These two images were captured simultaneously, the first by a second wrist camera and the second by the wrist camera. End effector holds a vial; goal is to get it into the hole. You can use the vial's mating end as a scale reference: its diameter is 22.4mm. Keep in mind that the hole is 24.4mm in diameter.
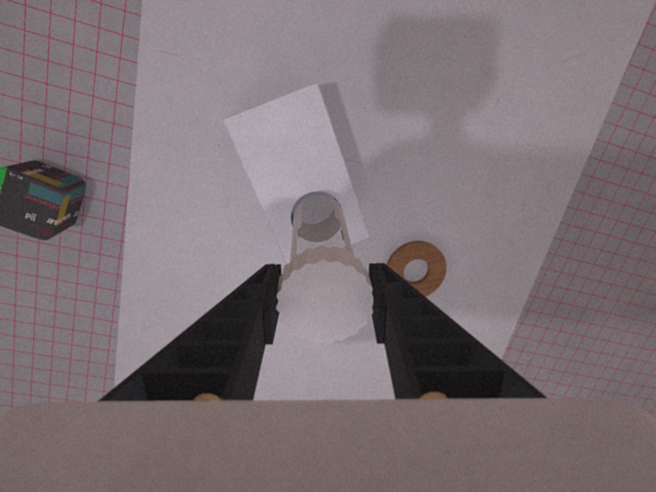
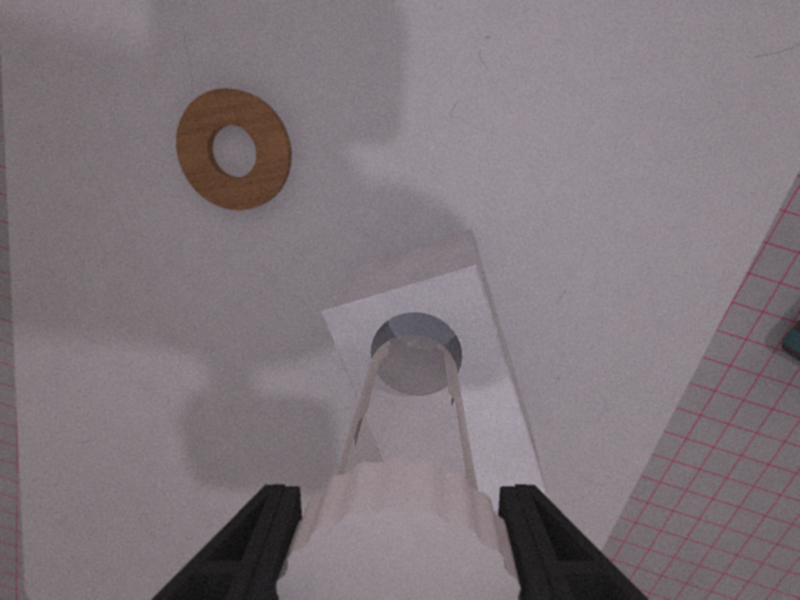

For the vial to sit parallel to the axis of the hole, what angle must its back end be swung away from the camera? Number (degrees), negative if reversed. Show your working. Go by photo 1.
Tip at [319, 218]
50 mm back along its center line: [323, 273]
If it were straight, that would be at [333, 260]
The difference has a component of 9.1 px away from the camera
At about 2.82 px/mm, that's 9.1 / 2.82 = 3.2 mm
Its back end leans asin(3.2 / 50) = 4° that way, so its tip points toward the camera
Final answer: -4

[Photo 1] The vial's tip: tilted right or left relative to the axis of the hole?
Right

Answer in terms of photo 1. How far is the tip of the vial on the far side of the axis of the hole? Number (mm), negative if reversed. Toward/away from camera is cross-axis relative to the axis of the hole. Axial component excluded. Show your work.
Photo 1: tip at [319, 218], hole at [317, 217]
Photo 2: tip at [412, 375], hole at [416, 355]
Let g be the gap along the axis, d the offset away from photo 1's camera, and s the offset to the right in photo 1
s ≈ 0.6 mm
In photo 1 it looks 0.8 mm out along the axis: 0.28 g + 0.96 d - 0.01 s = 0.8
In photo 2 it looks 5.2 mm out along the axis: 0.44 g - 0.8 d + 0.4 s = 5.2
Solving: g = 8.4 mm, d = -1.6 mm
Final answer: -1.6

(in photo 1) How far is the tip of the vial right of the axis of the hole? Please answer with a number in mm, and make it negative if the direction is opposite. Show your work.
Tip at [319, 218], hole at [317, 217]
Gap along the axis ≈ 8.3 mm
Pushed straight in, it lands at [317, 213]
Its miss has a component of 1.3 px right
Scale that way ≈ 2.16 px/mm
Offset = 1.3 / 2.16 = 0.6 mm
Final answer: 0.6
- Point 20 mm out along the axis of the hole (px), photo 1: [321, 230]
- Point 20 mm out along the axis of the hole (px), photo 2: [408, 393]
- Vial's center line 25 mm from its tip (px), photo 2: [409, 425]
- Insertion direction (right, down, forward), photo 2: [0.12, -0.32, 0.94]
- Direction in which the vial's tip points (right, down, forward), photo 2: [0.05, -0.24, 0.97]
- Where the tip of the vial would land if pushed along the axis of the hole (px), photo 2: [415, 361]
